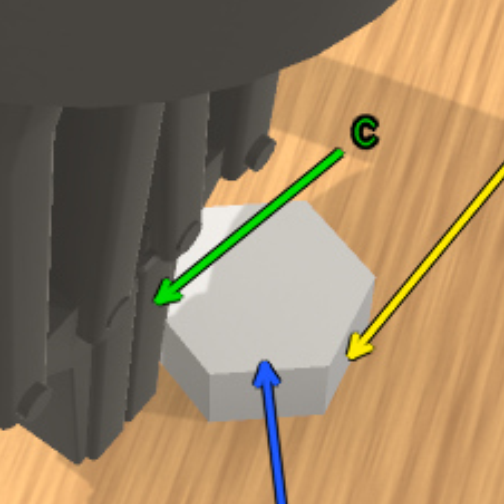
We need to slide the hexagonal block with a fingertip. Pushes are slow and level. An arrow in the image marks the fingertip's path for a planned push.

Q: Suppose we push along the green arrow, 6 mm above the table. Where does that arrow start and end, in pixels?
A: From (339, 152) to (158, 300)

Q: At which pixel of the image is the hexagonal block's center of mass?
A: (257, 310)

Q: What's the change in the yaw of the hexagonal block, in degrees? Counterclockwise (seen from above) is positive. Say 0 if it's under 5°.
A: 52
